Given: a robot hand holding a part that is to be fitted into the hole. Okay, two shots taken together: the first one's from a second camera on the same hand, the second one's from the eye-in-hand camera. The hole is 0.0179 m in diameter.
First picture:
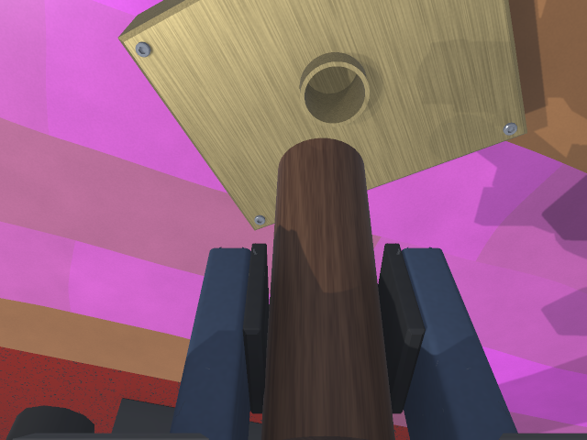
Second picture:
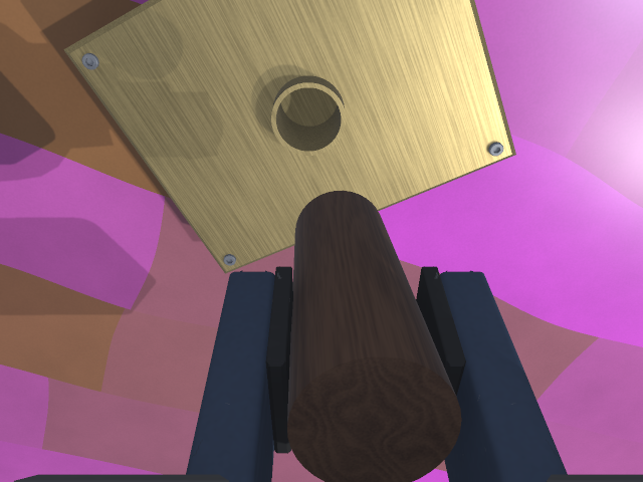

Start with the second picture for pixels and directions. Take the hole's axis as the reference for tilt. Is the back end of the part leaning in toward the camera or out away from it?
toward
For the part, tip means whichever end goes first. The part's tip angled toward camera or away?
away
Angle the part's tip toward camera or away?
toward
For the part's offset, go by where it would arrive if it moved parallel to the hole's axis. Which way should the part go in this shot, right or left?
It should go left.
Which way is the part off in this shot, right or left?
It's off to the right.
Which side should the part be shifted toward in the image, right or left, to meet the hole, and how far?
Left, 6.2 mm
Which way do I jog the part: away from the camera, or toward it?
toward
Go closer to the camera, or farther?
Closer.
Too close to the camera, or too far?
Too far.
